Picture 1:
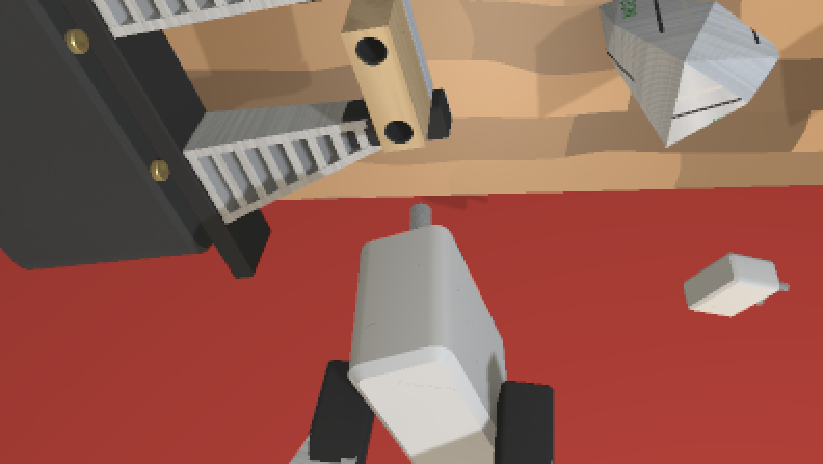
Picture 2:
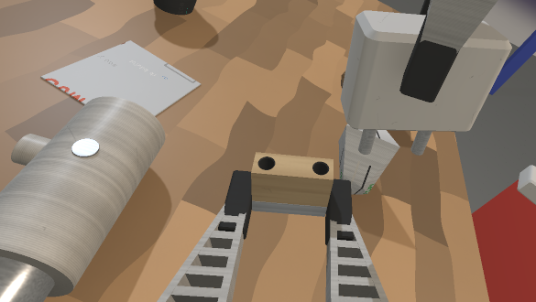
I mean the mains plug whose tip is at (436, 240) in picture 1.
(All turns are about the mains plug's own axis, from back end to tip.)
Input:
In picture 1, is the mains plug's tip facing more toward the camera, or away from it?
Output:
Away
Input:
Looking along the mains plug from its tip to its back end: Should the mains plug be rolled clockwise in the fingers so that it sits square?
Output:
No
